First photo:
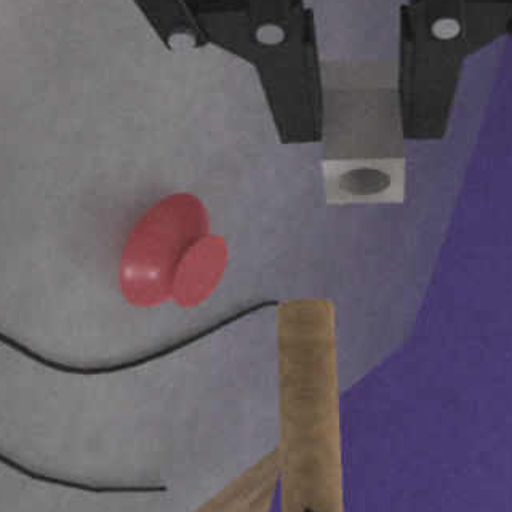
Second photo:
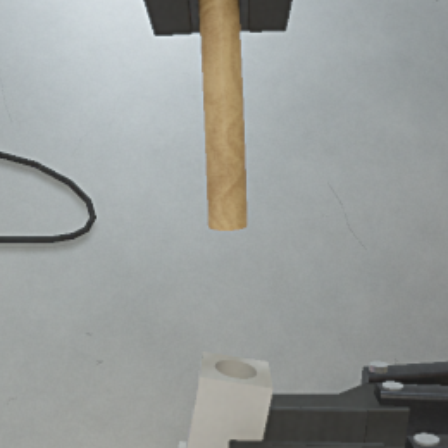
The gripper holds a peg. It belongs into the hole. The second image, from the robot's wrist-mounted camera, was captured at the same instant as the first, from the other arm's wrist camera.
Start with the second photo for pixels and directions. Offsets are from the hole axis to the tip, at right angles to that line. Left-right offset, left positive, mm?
6.3 mm
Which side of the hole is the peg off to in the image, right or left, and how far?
Left, 6.3 mm
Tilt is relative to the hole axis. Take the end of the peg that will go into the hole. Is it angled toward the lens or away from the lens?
Away from the lens
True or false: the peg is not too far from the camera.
False
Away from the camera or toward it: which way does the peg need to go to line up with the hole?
toward
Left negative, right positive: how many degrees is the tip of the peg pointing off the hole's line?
10.5°
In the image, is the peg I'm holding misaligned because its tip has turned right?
Yes
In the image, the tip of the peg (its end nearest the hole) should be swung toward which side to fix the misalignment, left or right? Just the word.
left
